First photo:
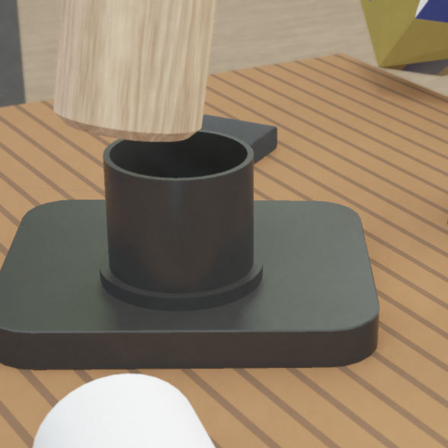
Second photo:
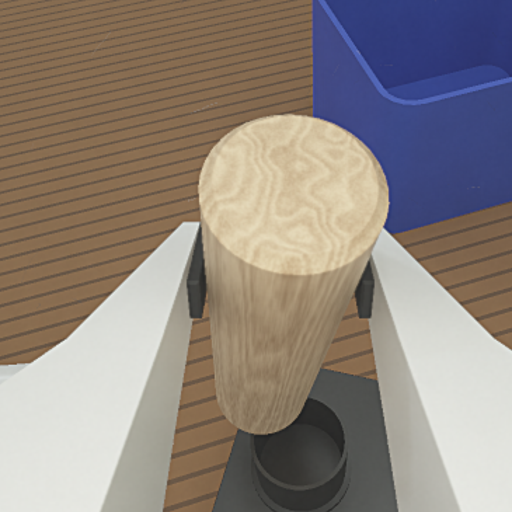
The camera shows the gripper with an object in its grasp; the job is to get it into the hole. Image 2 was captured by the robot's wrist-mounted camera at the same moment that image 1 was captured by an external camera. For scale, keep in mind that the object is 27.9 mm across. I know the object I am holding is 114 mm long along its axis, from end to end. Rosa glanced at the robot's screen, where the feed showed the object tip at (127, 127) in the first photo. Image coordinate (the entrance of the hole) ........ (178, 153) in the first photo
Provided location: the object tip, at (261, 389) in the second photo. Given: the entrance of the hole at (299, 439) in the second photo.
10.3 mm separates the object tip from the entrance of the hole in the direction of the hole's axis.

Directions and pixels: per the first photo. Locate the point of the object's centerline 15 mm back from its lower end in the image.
(135, 49)
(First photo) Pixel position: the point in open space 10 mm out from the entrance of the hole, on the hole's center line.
(177, 106)
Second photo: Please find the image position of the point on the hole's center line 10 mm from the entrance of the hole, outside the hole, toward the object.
(298, 427)
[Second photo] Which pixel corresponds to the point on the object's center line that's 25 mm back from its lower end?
(265, 365)
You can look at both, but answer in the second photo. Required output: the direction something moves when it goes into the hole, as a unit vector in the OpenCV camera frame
[0.05, 0.59, 0.80]
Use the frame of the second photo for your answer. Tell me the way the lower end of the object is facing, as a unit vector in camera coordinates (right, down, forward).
[-0.07, 0.46, 0.89]
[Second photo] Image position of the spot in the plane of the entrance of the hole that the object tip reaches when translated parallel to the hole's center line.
(263, 403)
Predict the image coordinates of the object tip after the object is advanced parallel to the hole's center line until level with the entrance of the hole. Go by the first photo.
(129, 177)
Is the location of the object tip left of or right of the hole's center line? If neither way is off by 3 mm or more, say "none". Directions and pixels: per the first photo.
left
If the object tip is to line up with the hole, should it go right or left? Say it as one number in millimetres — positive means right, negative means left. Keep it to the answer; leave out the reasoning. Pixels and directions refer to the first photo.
10
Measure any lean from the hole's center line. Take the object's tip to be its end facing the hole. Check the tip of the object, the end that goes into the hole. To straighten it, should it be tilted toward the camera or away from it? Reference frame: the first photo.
Away from it
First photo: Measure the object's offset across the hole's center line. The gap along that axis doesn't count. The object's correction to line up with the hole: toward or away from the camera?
Away
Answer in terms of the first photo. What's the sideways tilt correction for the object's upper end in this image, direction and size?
Left, 8°
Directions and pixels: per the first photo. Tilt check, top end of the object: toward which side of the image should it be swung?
Left
